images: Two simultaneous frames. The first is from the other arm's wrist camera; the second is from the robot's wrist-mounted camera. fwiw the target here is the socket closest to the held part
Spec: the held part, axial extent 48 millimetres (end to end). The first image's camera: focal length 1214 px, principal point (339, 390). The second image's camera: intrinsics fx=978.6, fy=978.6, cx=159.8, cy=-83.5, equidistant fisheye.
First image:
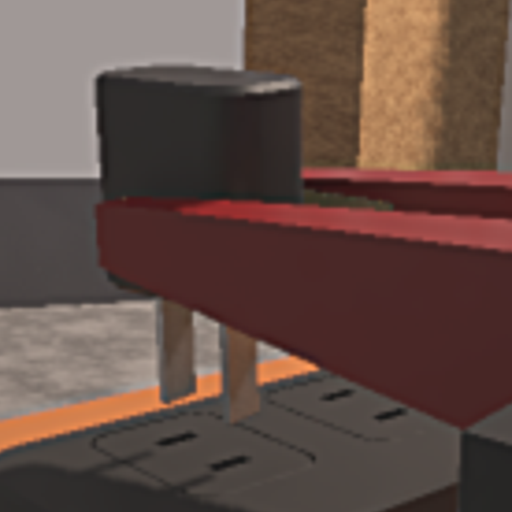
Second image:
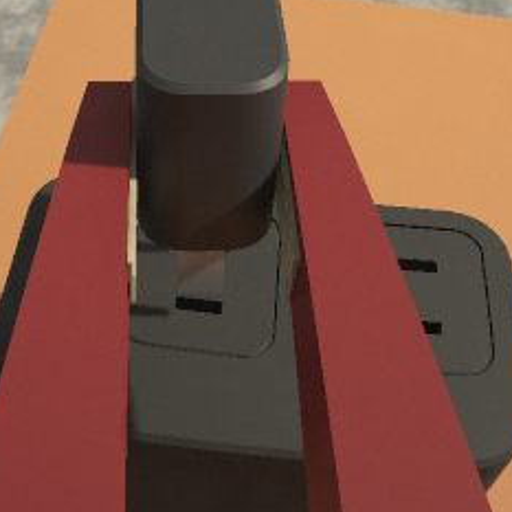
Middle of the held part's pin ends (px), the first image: (209, 408)
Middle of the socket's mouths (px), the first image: (202, 450)
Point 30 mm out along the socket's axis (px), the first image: (204, 257)
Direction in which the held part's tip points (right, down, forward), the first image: [0.00, 0.93, 0.36]
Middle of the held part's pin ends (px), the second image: (199, 257)
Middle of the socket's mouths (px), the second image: (202, 273)
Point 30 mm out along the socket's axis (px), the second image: (222, 146)
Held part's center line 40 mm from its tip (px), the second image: (207, 61)
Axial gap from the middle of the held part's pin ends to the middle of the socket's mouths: 7.7 mm
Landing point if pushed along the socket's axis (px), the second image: (195, 285)
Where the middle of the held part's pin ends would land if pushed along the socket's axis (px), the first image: (208, 457)

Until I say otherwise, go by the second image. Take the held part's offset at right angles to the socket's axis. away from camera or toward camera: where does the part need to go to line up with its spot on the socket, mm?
away from camera, 2.6 mm

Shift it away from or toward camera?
Away

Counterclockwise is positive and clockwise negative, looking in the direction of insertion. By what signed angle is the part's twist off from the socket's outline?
+7°

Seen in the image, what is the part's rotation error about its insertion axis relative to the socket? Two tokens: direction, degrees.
anticlockwise 7

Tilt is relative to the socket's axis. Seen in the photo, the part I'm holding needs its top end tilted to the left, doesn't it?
No

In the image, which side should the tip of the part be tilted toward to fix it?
Left

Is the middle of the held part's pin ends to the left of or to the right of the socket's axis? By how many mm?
Left, 0.9 mm

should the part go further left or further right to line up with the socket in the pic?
further right

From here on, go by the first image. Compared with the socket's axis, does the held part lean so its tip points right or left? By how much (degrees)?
Right, 3 deg

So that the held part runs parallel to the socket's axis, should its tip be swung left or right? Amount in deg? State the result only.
Left, 3 deg
